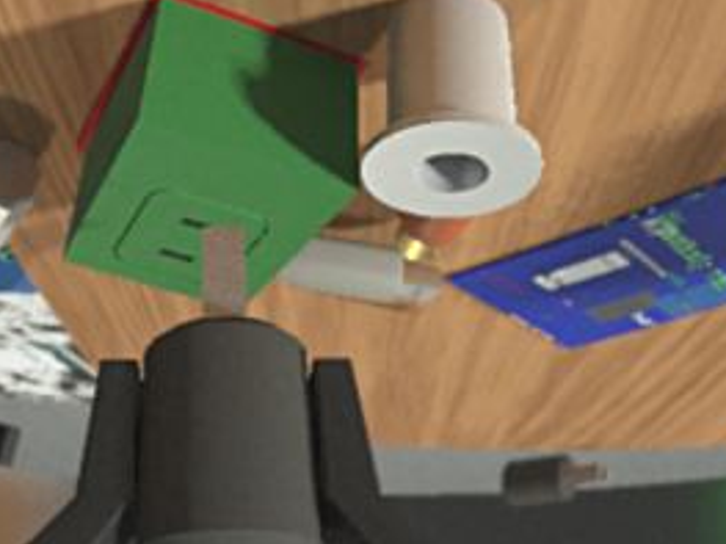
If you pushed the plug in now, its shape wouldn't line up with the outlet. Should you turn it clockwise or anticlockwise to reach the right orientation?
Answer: Turn it clockwise.
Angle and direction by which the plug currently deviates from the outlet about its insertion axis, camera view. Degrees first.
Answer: 21.6° counterclockwise
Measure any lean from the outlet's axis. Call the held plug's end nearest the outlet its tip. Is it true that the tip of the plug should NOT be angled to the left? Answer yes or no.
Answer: yes
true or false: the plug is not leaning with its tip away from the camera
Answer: false
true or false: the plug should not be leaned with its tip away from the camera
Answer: true
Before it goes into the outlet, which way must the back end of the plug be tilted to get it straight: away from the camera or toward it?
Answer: The back end must be tilted 7.1° away from the camera.
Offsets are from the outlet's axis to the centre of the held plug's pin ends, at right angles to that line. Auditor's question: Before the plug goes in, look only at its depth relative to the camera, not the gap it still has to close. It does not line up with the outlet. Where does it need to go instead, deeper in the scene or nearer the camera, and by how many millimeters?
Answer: Deeper in the scene, 24.2 mm
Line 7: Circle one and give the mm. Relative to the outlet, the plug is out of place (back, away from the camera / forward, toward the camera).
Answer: Forward, toward the camera, 24.2 mm
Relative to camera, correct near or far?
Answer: Far
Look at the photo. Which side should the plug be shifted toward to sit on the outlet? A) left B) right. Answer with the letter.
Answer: A
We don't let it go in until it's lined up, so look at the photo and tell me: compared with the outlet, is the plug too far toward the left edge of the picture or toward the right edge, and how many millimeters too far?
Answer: Toward the right edge, 6.3 mm
